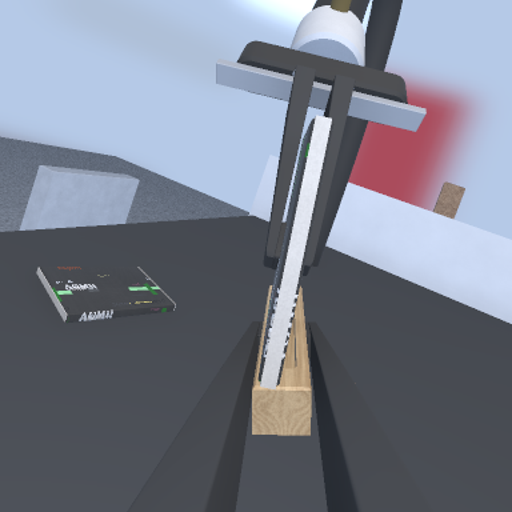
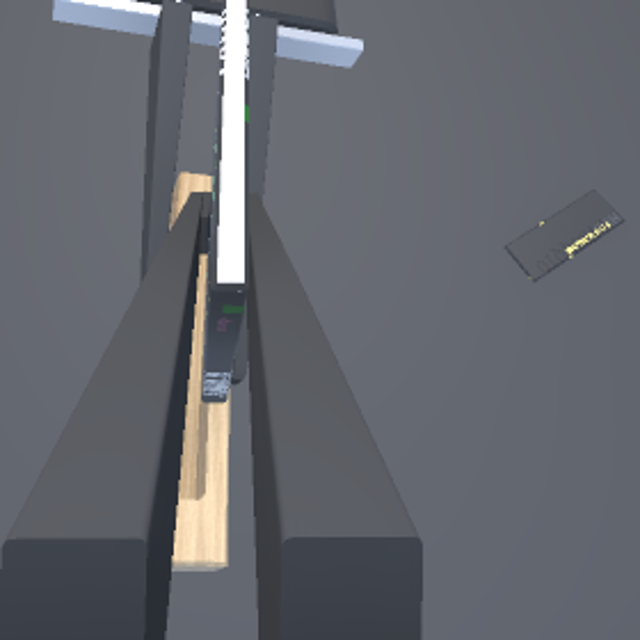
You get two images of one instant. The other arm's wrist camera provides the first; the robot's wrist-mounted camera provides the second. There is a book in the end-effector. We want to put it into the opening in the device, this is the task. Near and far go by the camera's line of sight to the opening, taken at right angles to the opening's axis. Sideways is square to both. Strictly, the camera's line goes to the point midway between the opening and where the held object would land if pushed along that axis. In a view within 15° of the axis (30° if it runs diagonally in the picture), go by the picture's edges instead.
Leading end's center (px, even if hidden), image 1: (273, 332)
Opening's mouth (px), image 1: (285, 321)
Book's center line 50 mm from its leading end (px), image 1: (297, 214)
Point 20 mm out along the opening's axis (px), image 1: (286, 279)
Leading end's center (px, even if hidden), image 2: (218, 261)
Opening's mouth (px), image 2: (197, 329)
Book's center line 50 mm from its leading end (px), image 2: (226, 184)
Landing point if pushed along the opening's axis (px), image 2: (216, 265)
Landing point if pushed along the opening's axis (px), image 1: (273, 341)
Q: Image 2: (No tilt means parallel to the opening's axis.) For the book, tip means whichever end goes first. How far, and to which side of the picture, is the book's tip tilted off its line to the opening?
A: 9.0° to the right
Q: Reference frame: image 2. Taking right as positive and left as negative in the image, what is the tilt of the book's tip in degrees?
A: 9.0°
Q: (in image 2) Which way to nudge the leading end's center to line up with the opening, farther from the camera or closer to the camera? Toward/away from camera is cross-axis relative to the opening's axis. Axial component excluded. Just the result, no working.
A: Closer
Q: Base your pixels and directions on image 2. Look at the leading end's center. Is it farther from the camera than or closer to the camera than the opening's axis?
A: Farther
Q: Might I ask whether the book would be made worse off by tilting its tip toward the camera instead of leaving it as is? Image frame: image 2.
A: No
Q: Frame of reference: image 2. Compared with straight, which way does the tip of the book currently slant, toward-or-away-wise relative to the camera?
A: Away from the camera
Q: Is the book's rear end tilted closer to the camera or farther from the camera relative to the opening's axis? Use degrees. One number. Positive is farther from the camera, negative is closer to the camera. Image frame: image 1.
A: +0.6
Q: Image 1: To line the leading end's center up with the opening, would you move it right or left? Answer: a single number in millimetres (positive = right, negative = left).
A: +5
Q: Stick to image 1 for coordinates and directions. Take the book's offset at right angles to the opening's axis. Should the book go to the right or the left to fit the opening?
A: It should go to the right.
